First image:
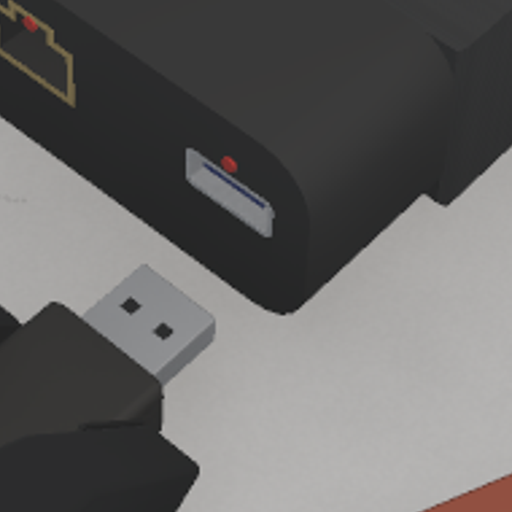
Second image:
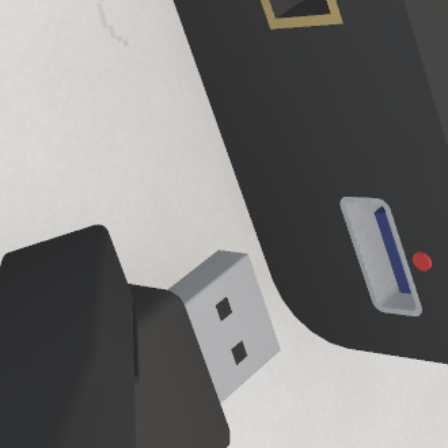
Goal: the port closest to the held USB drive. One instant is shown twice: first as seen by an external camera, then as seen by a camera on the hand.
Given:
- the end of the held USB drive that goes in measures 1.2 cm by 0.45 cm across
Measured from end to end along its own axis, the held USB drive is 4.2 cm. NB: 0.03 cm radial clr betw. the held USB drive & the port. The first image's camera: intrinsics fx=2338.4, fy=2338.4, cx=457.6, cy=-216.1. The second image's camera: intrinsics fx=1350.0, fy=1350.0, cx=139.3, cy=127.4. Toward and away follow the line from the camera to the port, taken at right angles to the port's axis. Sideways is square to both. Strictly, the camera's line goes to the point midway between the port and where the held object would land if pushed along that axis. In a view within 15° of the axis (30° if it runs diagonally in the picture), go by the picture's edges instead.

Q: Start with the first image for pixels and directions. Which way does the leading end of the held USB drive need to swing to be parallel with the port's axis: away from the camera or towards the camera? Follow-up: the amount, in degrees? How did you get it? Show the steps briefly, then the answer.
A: Leading end at (179, 300)
20 mm back along its center line: (59, 406)
If it were straight, that would be at (59, 406)
The difference has a component of 0.0 px away from the camera
At about 3.54 px/mm, that's 0.0 / 3.54 = 0.0 mm
Its tail end leans asin(0.0 / 20) = 0° that way
Final answer: 0 degrees
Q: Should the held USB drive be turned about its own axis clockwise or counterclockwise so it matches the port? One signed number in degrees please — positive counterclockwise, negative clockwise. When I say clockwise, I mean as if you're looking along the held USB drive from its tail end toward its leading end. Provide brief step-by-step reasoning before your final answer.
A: Across its leading end, its midline runs from (143, 272) to (216, 329)
Matched to the port, that would run from (143, 273) to (216, 328)
So it's rolled about 1° clockwise
Final answer: 1
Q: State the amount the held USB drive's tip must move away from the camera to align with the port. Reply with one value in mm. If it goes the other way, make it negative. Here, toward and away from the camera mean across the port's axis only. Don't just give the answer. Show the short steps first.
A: The first image: leading end at (179, 300), port at (228, 192)
The second image: leading end at (250, 299), port at (381, 256)
Let g be the gap along the axis, d the offset away from the first image's camera, and s the offset downward in the first image
s ≈ 5.9 mm
In the first image it looks 12.6 mm out along the axis: 0.87 g + 0.49 d - 0.01 s = 12.6
In the second image it looks -5.7 mm across the axis (down is positive): -0.88 d + 0.47 s = -5.7
Solving: g = 9.1 mm, d = 9.6 mm
Final answer: -9.6
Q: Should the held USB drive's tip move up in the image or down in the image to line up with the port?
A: up
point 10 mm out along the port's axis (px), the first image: (170, 242)
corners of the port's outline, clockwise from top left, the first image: (190, 151), (269, 207), (267, 234), (189, 178)
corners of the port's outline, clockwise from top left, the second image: (344, 202), (383, 204), (417, 311), (378, 306)
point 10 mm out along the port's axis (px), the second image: (323, 307)
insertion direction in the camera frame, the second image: [0.67, -0.45, 0.59]
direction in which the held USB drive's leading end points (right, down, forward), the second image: [0.67, -0.45, 0.59]
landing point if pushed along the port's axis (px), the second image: (302, 256)
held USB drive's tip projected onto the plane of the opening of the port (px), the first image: (231, 255)
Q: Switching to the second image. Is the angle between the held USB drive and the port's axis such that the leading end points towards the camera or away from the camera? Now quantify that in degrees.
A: 0 degrees
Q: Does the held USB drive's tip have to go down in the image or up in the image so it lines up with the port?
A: down
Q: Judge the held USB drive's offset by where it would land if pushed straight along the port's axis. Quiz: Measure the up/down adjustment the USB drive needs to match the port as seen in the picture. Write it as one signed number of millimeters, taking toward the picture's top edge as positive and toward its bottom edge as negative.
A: -5.4 mm
